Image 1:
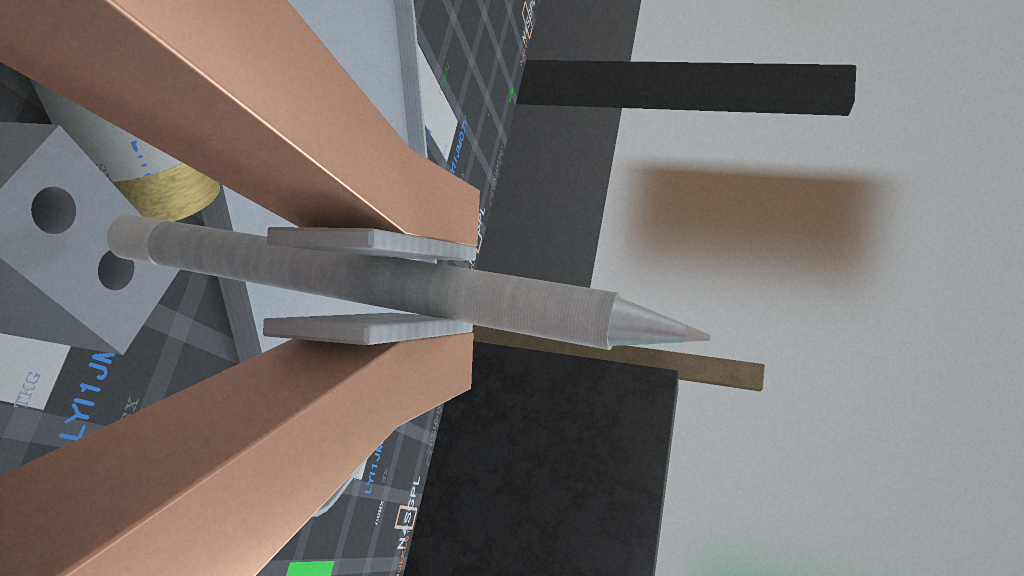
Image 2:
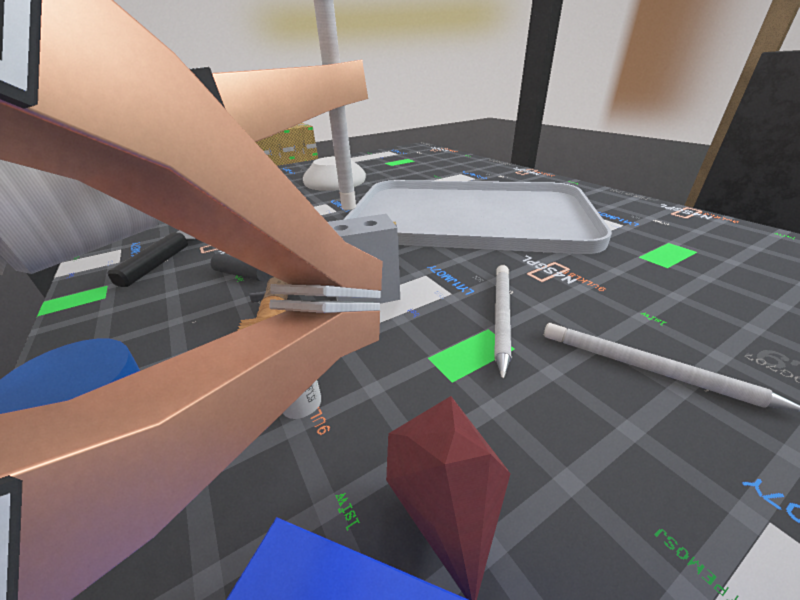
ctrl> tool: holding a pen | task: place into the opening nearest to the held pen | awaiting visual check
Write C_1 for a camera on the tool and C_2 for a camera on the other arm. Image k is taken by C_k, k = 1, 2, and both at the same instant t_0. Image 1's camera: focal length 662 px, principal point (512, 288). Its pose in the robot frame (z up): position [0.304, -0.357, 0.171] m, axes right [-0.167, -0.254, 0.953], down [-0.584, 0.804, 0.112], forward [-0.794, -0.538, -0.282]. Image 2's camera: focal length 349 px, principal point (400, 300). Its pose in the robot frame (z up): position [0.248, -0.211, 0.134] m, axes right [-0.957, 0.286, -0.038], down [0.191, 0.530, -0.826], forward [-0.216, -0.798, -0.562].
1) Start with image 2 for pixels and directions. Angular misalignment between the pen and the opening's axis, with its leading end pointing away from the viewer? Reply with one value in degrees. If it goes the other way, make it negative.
+3

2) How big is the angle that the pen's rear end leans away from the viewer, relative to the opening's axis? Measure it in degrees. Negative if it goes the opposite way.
-3

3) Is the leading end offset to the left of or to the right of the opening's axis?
right

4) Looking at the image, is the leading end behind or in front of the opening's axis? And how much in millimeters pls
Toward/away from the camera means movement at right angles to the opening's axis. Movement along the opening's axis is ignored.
behind, 1.1 mm

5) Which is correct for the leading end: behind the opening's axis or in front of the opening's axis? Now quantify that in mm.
behind, 1.1 mm
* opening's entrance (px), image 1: (54, 210)
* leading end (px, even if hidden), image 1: (123, 235)
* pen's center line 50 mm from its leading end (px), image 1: (346, 274)
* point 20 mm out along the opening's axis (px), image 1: (138, 219)
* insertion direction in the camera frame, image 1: [-0.95, -0.11, 0.28]
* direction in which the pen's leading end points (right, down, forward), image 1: [-0.94, -0.16, 0.32]
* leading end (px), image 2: (348, 208)
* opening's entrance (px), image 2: (341, 227)
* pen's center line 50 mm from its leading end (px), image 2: (337, 115)
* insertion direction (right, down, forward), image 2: [0.04, 0.83, 0.56]
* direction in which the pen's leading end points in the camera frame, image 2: [0.03, 0.79, 0.61]
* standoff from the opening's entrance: 11.1 mm
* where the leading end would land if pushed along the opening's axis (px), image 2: (351, 225)
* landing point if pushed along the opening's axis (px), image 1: (78, 230)

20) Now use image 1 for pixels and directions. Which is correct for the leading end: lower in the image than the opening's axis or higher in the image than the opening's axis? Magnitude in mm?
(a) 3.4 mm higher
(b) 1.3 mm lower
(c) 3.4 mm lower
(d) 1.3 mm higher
c
